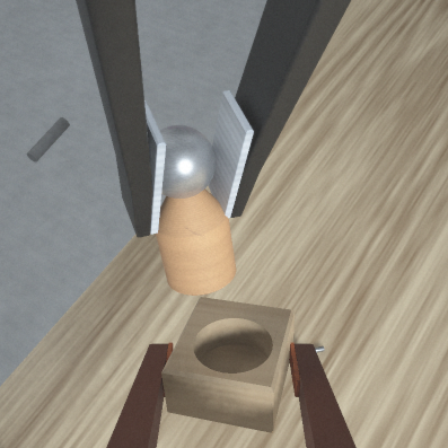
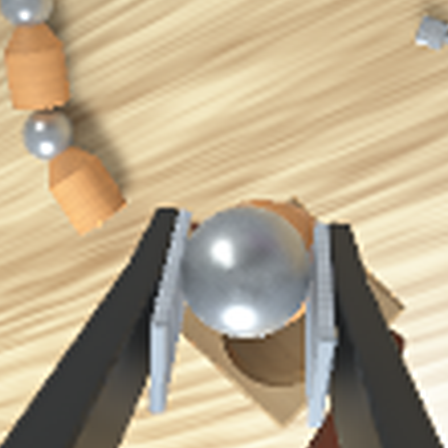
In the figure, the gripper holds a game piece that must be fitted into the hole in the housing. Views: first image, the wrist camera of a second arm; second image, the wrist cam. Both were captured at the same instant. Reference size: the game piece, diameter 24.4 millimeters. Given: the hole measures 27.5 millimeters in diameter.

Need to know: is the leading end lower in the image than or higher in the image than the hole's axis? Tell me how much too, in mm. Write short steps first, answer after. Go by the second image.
Leading end at (272, 258), hole at (280, 330)
Gap along the axis ≈ 18.6 mm
Pushed straight in, it lands at (274, 250)
Its miss has a component of 79.5 px toward the top of the picture
Scale that way ≈ 4.27 px/mm
Offset = 79.5 / 4.27 = 18.6 mm
Final answer: Higher, 18.6 mm
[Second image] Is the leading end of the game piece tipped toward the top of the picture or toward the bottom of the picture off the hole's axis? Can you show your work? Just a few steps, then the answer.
Leading end at (272, 258)
50 mm back along its center line: (238, 275)
If it were straight, that would be at (265, 290)
The difference has a component of 14.7 px toward the top of the picture
At about 6.31 px/mm, that's 14.7 / 6.31 = 2.3 mm
Its rear end leans asin(2.3 / 50) = 3° that way, so its leading end points toward the bottom of the picture
Final answer: Down
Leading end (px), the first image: (201, 274)
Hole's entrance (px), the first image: (232, 344)
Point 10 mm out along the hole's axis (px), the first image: (232, 321)
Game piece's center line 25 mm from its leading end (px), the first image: (189, 211)
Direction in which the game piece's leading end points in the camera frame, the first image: [0.13, 0.81, 0.57]
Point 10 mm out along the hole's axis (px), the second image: (279, 338)
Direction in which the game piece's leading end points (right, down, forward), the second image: [0.14, 0.06, 0.99]
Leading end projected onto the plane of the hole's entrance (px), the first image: (204, 315)
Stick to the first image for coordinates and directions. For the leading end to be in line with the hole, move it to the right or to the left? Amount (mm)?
Right, 9.4 mm
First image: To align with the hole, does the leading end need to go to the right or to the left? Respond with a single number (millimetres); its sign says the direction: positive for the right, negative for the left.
9.4
